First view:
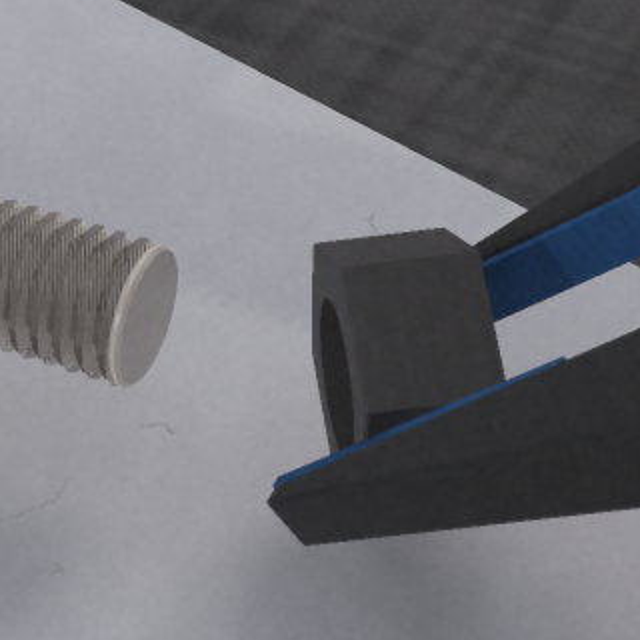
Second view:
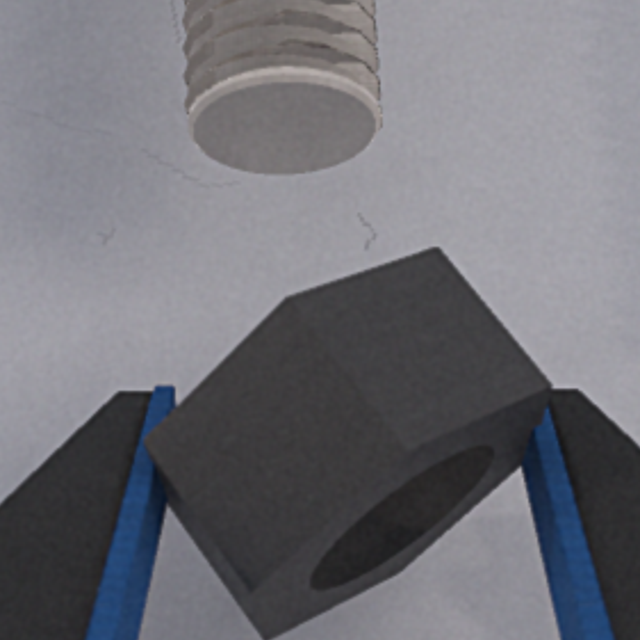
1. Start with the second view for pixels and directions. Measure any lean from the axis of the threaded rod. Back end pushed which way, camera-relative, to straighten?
Away from the camera.
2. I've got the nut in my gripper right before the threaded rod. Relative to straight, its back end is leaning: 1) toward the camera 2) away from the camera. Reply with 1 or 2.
1
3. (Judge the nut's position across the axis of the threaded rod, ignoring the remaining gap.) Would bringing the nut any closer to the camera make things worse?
No
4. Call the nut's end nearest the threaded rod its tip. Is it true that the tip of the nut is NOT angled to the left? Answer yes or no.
no
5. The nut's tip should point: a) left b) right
b
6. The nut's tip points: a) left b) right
a
